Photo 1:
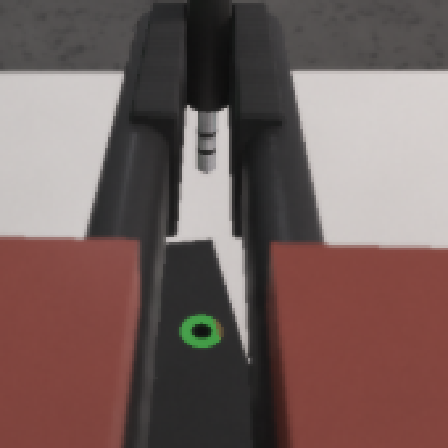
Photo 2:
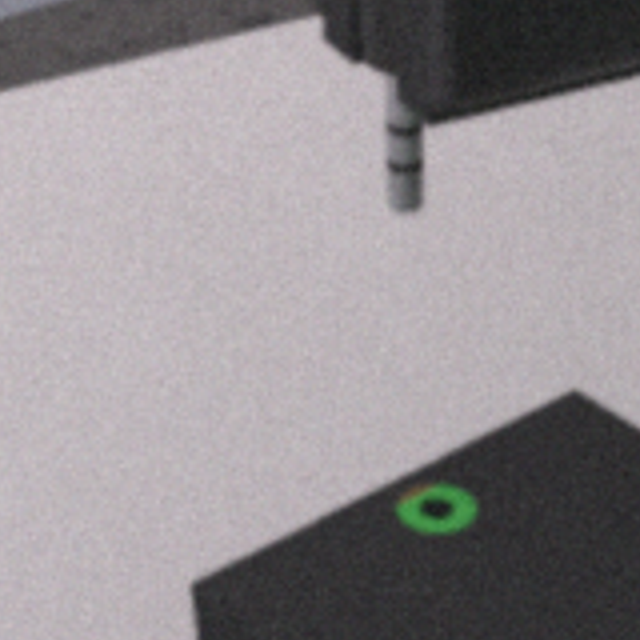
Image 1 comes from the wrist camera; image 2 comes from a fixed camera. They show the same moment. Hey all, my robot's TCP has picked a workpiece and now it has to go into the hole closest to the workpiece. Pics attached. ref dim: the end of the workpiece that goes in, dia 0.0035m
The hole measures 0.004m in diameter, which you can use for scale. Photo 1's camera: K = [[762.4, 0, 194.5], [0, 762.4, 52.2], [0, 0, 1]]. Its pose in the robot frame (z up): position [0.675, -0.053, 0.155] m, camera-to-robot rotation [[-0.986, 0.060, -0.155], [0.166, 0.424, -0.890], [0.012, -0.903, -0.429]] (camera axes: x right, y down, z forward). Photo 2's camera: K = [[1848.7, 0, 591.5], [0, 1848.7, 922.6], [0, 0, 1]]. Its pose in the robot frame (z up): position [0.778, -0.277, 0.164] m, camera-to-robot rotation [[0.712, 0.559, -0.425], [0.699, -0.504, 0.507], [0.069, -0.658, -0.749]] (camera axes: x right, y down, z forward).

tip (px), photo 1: (206, 169)
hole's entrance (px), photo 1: (201, 331)
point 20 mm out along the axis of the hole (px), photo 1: (203, 251)
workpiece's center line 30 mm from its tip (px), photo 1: (209, 17)
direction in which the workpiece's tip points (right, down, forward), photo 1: [-0.01, 0.90, 0.43]
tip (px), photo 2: (405, 208)
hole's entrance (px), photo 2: (436, 508)
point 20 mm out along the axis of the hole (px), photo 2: (438, 346)
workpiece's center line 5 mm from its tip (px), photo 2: (405, 157)
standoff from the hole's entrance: 35.6 mm
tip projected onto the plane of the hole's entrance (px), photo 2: (407, 517)
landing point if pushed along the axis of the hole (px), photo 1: (202, 317)
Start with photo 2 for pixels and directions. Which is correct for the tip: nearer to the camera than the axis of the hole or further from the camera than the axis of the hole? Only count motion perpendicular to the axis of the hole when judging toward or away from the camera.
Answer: nearer
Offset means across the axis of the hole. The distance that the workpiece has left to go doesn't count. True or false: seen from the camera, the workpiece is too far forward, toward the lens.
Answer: True
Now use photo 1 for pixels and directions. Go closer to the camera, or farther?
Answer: Closer.
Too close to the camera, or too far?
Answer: Too far.
